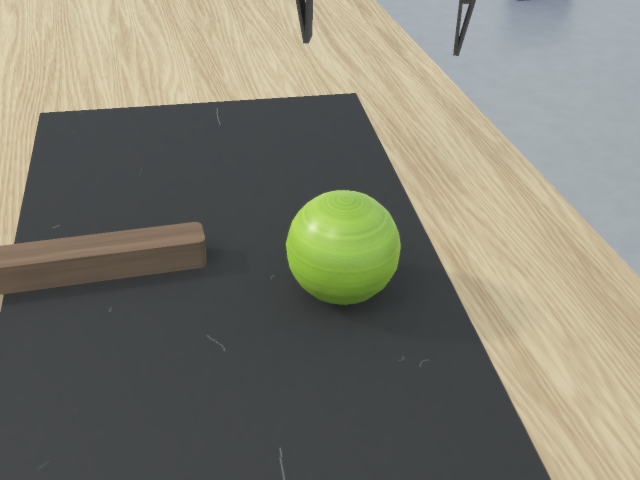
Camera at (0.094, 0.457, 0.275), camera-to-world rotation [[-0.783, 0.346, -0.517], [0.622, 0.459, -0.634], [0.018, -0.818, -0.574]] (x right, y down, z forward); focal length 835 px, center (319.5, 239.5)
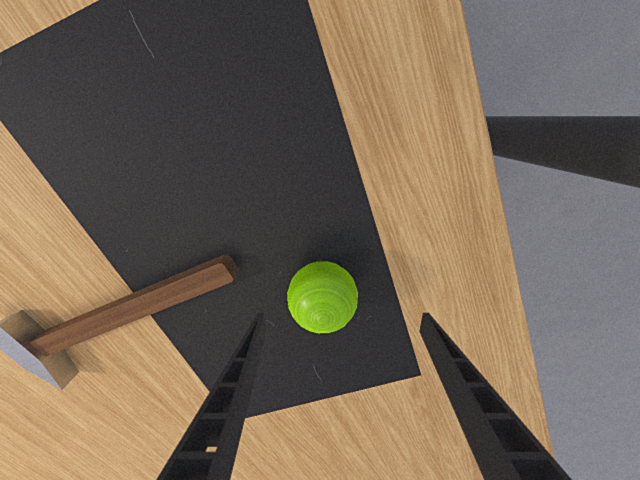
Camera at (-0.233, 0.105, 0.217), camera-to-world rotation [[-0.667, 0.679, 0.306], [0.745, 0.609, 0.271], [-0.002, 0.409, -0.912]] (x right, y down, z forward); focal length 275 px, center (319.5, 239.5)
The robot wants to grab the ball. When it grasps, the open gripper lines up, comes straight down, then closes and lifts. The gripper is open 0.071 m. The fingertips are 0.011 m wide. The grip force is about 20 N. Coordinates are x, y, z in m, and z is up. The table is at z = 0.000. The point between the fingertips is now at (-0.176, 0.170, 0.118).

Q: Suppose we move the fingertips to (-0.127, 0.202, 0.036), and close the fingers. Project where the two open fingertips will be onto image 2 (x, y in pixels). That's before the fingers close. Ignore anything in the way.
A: (278, 310) and (365, 309)

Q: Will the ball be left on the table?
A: No.

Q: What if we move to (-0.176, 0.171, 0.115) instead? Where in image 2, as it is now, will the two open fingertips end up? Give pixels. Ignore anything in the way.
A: (268, 320) and (421, 319)

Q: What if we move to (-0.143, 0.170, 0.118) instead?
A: (224, 362) and (368, 362)
